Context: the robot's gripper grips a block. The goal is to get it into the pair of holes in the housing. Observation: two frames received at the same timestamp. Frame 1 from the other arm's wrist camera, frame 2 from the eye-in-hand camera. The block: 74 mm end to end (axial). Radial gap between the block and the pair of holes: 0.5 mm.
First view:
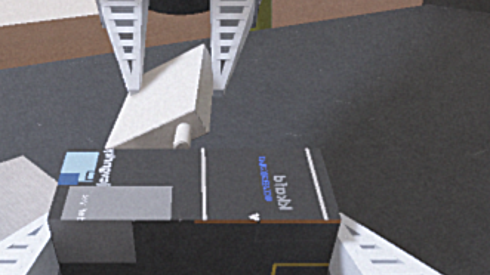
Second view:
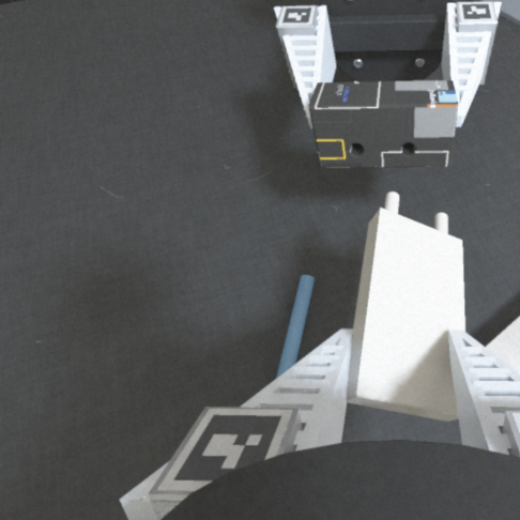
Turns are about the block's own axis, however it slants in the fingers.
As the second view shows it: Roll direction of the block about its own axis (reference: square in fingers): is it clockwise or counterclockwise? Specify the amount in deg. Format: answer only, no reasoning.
Clockwise, 28.5°
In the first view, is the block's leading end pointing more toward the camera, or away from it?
Toward
